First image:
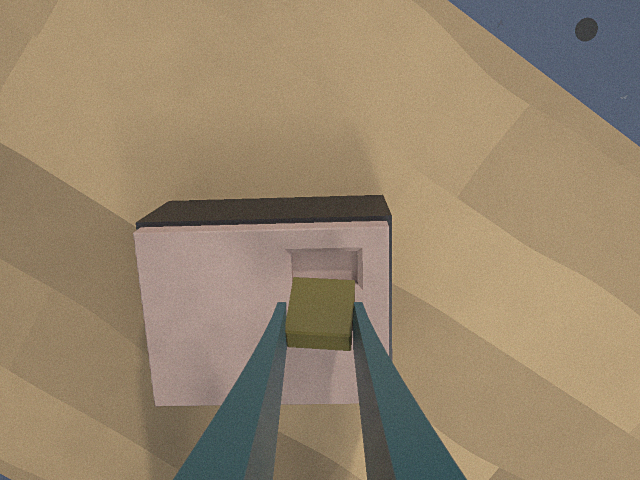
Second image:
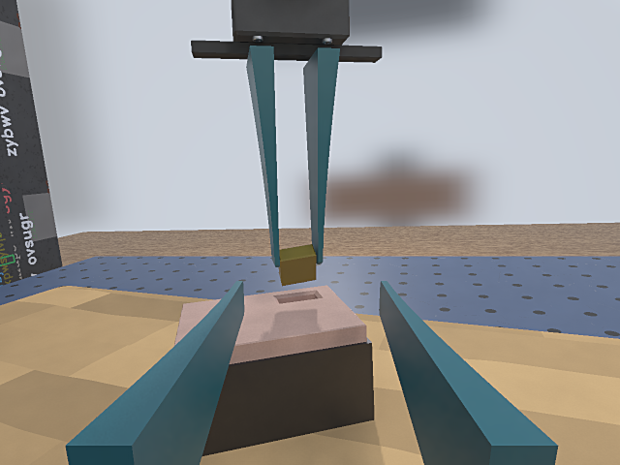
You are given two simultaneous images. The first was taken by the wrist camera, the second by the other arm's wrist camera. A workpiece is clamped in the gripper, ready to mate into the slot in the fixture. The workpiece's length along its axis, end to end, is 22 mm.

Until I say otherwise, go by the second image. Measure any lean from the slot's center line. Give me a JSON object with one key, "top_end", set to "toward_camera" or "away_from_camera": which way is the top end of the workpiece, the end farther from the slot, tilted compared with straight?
{"top_end": "toward_camera"}
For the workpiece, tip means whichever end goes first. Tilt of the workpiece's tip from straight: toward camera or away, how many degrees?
Away, 33°
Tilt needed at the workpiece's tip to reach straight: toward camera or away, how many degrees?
Toward, 33°
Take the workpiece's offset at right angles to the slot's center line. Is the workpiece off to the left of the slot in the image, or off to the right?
It's off to the right.
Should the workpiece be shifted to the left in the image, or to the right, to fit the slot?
It should be shifted to the left.
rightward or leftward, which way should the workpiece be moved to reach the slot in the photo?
leftward
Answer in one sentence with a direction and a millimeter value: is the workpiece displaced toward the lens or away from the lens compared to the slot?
It is displaced 1 mm toward the lens.
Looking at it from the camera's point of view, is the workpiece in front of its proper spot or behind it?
front
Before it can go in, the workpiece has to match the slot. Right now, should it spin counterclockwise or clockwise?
counterclockwise
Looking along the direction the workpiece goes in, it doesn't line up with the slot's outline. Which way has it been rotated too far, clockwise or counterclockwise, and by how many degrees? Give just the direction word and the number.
clockwise 2
